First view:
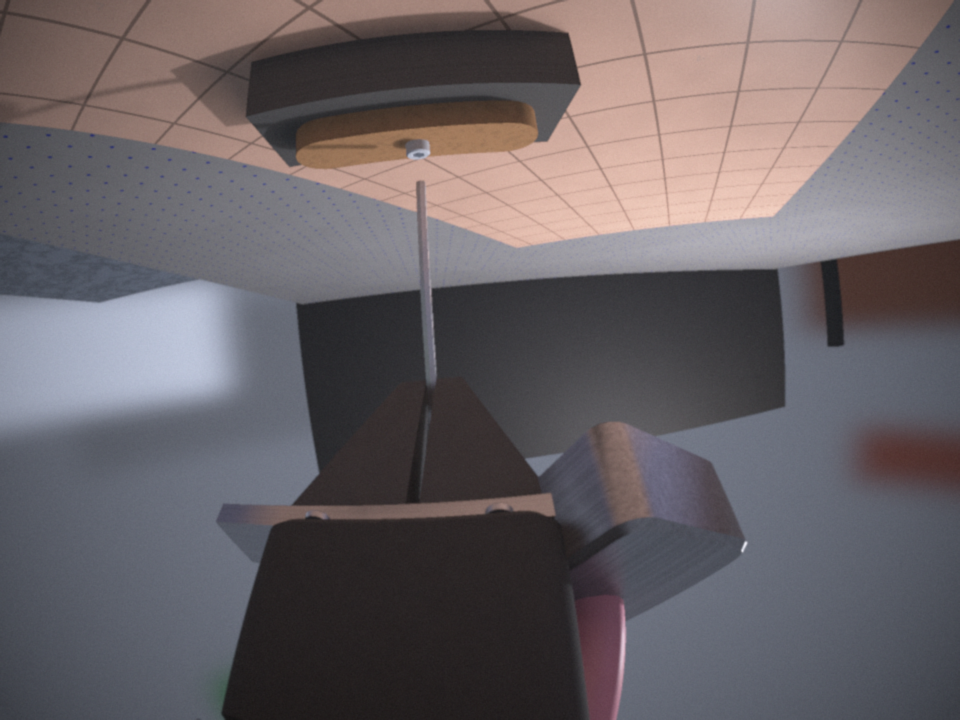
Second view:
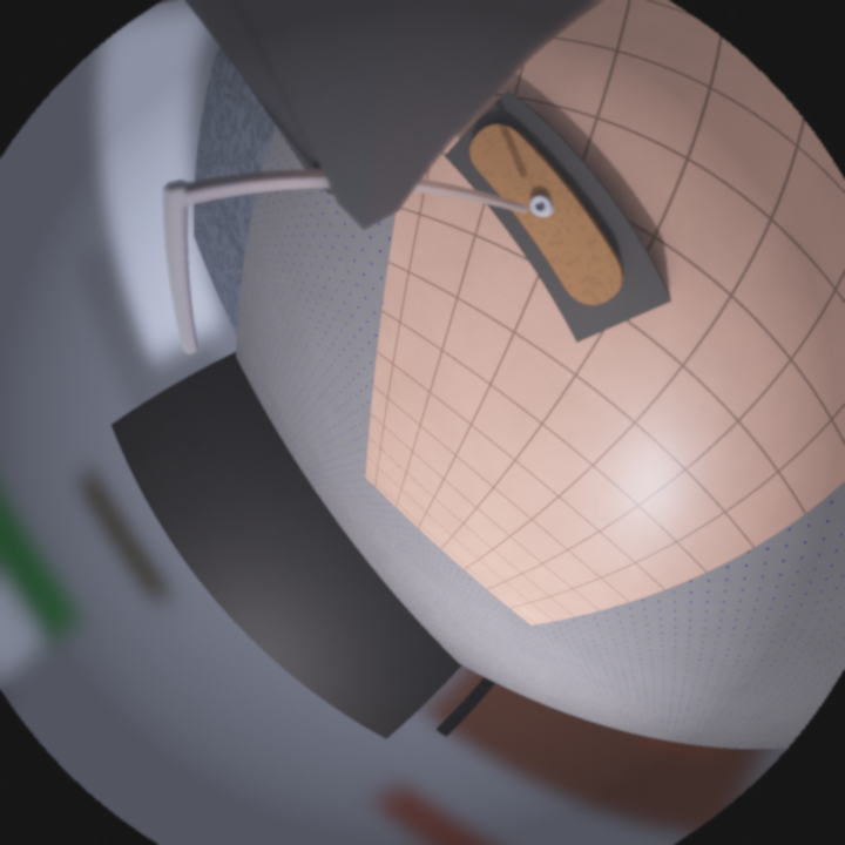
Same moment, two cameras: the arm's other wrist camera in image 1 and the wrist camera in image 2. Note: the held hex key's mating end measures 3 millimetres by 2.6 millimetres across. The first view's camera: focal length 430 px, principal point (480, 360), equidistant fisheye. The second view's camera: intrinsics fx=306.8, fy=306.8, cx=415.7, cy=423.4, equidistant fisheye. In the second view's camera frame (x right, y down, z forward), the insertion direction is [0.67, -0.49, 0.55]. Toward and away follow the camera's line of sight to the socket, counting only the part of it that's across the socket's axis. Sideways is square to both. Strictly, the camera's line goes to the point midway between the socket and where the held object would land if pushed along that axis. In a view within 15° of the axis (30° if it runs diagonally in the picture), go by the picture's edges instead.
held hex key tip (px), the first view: (420, 181)
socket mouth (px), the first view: (418, 155)
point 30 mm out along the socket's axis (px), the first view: (426, 254)
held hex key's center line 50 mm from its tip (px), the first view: (429, 354)
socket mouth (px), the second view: (539, 205)
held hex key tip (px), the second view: (523, 209)
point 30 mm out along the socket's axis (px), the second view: (491, 196)
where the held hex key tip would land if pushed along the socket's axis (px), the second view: (533, 210)
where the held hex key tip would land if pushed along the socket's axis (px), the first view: (418, 158)
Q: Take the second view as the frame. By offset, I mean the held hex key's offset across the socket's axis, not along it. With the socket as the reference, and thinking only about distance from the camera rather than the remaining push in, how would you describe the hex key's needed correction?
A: Closer to the camera
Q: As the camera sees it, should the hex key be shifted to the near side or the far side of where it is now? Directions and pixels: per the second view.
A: the near side
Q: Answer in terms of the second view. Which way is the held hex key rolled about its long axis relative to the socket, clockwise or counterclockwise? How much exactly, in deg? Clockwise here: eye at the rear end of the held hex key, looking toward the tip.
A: Unclear from this view: somewhere between 3.0 degrees clockwise and 28.0 degrees counterclockwise. I'd look again from closer, or from another side.
